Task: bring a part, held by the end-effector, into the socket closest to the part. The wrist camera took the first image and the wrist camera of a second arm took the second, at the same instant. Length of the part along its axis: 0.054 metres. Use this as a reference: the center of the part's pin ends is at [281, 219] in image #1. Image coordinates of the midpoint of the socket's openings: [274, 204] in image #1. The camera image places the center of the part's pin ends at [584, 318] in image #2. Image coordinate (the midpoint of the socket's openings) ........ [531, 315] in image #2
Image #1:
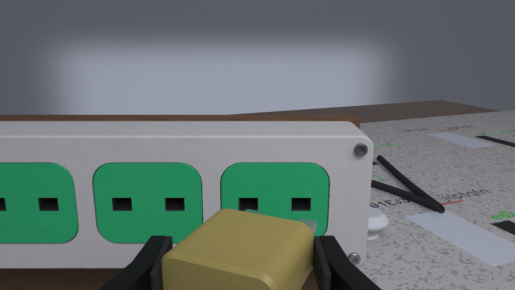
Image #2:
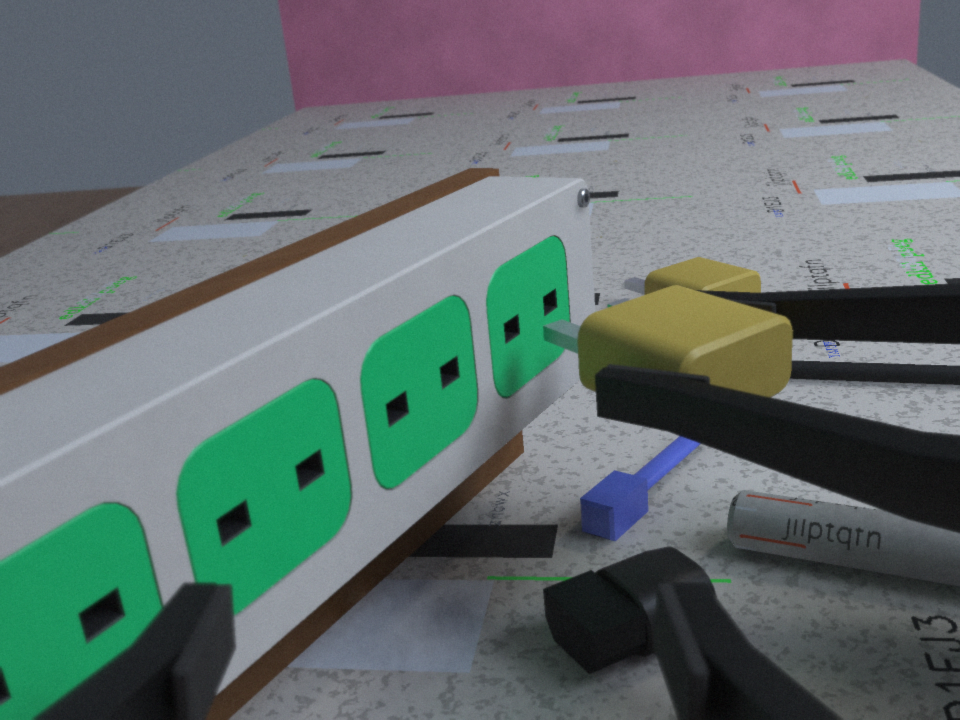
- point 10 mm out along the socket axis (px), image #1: [275, 213]
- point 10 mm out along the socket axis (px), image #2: [564, 318]
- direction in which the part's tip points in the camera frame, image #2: [-0.57, -0.28, 0.77]
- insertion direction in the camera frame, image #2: [-0.85, -0.11, 0.51]
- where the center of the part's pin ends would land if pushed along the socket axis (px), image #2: [534, 313]
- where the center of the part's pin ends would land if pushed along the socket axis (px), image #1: [279, 204]
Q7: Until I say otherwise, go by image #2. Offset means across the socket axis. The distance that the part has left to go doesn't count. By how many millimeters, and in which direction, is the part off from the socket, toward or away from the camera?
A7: 1.7 mm away from the camera
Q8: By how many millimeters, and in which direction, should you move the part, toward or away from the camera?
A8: 1.7 mm toward the camera
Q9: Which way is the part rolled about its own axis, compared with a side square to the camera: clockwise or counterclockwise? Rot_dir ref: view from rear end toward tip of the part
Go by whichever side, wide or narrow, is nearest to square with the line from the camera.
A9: counterclockwise
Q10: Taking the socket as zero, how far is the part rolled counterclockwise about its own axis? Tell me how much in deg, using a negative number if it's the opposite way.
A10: 0
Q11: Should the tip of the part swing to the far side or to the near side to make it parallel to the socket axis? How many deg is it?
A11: near side, 22 degrees
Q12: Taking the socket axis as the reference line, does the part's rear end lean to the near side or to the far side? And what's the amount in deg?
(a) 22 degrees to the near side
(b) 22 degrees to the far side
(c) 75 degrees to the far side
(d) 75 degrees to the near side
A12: a
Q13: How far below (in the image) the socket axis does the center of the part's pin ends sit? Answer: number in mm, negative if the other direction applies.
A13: -0.6
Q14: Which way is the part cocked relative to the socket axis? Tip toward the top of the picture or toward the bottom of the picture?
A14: up
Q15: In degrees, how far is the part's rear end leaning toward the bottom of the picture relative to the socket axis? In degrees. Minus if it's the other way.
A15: 10
